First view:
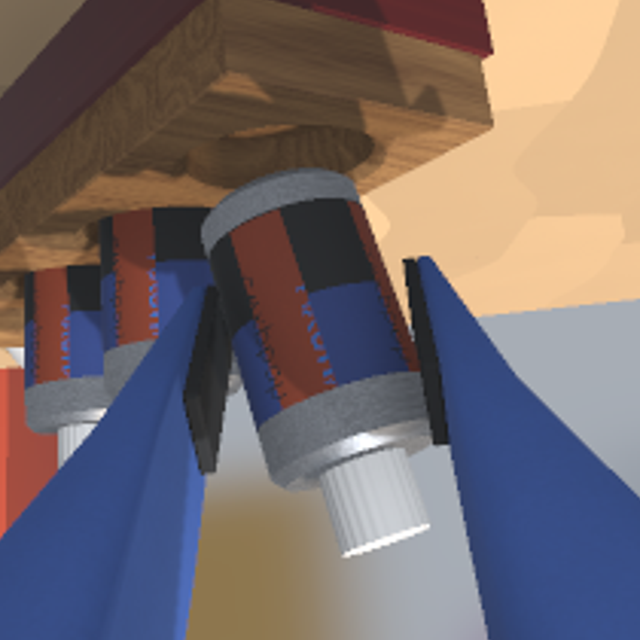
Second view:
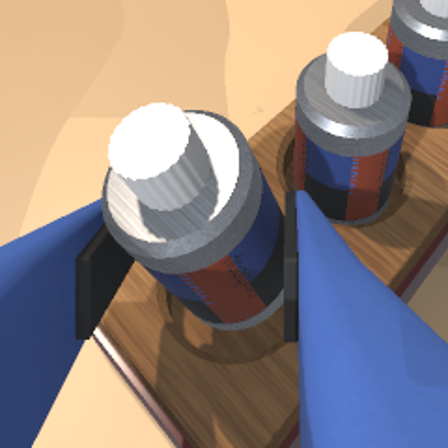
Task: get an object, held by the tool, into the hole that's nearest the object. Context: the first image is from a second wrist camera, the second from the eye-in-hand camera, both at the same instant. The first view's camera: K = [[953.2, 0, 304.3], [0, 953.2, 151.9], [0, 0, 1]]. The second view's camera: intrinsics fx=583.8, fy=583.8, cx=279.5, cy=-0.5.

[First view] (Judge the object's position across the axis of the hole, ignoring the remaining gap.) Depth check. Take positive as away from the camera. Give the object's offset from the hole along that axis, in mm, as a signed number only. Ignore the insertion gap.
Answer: -0.8
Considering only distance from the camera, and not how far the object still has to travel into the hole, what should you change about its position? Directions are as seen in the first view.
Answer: Move it farther from the camera
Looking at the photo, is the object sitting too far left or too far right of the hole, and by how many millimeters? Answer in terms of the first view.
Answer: Too far left, 1.3 mm
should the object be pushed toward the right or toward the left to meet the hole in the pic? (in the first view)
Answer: toward the right
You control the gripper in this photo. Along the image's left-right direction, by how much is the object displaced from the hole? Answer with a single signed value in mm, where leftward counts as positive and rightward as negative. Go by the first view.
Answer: +1.3 mm
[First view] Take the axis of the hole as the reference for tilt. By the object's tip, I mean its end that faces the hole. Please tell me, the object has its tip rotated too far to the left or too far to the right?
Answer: Too far to the left.
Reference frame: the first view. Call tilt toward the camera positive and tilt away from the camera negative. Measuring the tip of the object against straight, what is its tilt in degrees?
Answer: -6.2°
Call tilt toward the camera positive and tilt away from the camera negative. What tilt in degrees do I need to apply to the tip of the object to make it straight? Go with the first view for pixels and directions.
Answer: +6.2°
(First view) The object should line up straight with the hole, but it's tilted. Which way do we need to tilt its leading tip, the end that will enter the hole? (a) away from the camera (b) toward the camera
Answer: b
